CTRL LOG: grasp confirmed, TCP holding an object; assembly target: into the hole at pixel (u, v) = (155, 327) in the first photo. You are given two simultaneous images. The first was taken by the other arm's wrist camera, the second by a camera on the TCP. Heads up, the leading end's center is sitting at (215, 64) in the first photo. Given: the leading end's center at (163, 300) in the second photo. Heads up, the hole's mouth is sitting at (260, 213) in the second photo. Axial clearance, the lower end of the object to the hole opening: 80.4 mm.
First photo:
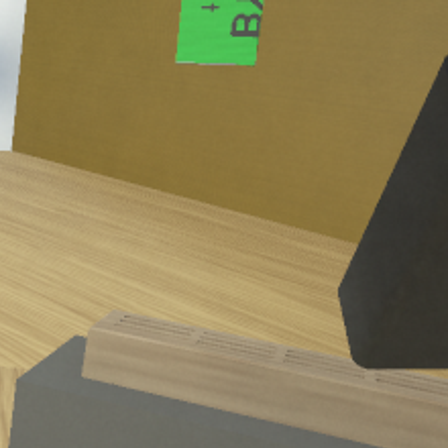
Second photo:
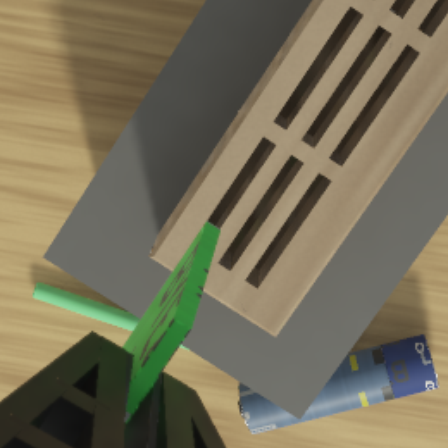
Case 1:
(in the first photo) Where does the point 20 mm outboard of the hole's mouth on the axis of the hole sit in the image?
(166, 268)
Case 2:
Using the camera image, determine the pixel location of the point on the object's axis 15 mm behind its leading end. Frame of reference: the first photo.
(221, 9)
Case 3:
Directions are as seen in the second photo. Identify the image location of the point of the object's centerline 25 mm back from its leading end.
(132, 384)
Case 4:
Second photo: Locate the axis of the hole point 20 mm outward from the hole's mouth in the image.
(257, 240)
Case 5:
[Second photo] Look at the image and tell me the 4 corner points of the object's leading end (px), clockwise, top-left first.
(206, 220), (221, 229), (121, 376), (108, 367)
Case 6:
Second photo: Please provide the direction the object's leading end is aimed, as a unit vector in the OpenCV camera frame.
[0.10, -0.32, 0.94]
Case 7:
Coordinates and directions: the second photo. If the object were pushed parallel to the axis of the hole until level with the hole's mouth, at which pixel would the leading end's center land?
(205, 172)
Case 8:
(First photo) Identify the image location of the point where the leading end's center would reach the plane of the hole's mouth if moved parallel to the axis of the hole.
(166, 319)
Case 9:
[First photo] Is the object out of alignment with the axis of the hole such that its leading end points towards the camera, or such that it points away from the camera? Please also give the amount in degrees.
0°
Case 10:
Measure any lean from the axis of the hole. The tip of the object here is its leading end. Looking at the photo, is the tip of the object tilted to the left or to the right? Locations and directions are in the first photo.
To the right.
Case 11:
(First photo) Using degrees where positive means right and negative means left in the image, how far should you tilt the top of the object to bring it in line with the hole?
5°
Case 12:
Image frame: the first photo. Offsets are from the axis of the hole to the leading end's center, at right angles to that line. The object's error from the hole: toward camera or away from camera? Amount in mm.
Away from camera, 12.4 mm.
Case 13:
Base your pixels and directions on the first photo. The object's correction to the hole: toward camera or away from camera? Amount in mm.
Toward camera, 12.4 mm.
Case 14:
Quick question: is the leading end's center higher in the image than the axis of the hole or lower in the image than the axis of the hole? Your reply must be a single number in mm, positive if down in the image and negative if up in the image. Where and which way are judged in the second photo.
-7.7
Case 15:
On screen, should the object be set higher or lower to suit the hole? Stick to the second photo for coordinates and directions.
lower
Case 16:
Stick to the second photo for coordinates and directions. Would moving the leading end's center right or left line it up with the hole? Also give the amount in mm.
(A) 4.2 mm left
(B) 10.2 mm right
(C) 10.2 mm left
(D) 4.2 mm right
B
